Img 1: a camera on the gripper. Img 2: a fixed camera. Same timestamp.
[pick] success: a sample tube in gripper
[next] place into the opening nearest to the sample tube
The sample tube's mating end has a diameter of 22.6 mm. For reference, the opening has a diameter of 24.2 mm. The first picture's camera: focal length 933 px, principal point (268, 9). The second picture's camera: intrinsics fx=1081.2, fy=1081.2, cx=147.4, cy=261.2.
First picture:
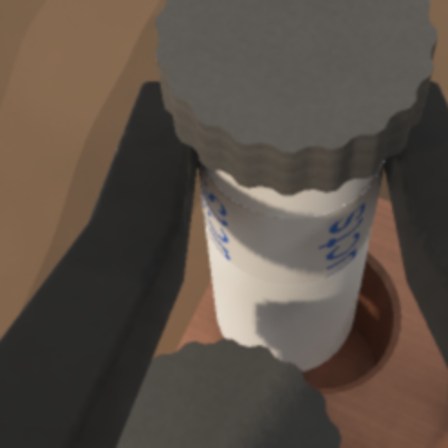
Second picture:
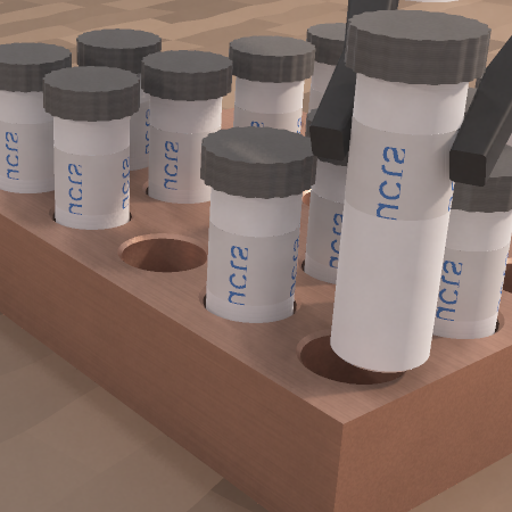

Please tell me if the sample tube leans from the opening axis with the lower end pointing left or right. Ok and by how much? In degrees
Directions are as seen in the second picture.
0°
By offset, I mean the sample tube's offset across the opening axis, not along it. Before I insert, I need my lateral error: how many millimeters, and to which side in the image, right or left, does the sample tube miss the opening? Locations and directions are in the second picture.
5.9 mm, right
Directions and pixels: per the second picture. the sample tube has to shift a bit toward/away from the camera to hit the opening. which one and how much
away, 1.5 mm
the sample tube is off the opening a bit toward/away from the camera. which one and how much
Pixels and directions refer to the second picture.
toward, 1.5 mm
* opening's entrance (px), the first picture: (321, 310)
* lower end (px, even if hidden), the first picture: (285, 304)
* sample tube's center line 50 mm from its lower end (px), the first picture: (290, 153)
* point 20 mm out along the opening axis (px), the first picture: (327, 262)
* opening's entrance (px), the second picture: (352, 355)
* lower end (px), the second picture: (379, 350)
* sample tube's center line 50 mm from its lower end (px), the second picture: (404, 144)
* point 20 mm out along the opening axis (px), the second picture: (361, 278)
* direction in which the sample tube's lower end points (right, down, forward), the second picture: [-0.02, 0.91, 0.42]
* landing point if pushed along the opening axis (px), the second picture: (377, 361)
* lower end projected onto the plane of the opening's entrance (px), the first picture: (284, 311)
